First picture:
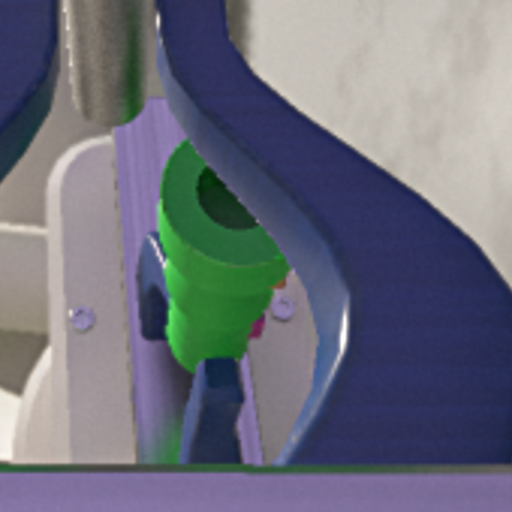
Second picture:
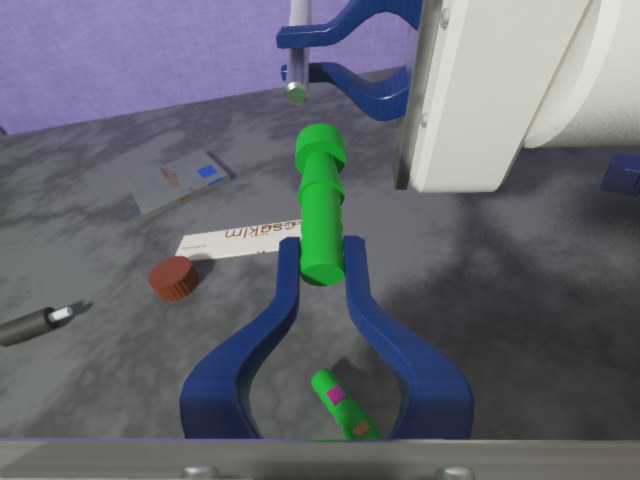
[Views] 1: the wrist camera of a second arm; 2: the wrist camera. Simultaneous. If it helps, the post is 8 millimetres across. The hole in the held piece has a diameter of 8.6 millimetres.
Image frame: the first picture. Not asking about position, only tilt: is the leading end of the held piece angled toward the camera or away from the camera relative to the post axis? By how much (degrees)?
0°

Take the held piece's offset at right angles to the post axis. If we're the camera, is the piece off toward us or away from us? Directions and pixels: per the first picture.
toward us

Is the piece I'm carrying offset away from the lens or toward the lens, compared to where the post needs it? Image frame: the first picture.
It's offset toward the lens.

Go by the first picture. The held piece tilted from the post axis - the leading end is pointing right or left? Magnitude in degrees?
0°

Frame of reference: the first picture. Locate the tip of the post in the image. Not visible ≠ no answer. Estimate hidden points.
[110, 98]

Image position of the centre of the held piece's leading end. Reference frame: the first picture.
[236, 191]

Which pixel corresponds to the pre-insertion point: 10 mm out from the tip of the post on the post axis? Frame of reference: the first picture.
[111, 140]

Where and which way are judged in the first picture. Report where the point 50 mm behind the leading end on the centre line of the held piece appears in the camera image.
[208, 332]

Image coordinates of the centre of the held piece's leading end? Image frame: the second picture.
[320, 144]

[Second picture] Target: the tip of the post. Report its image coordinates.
[296, 95]

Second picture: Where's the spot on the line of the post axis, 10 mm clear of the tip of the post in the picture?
[295, 113]

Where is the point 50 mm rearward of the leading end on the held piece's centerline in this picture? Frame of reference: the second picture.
[322, 266]

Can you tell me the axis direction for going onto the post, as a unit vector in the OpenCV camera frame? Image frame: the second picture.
[0.01, -0.80, 0.60]

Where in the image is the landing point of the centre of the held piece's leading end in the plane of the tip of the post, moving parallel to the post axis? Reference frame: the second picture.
[319, 129]

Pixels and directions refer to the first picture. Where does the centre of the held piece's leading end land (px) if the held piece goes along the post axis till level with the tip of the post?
[243, 157]

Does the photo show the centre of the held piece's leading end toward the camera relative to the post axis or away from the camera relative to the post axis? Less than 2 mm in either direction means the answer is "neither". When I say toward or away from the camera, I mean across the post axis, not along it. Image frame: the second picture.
Away

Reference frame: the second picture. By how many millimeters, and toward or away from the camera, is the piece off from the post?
12.7 mm away from the camera.
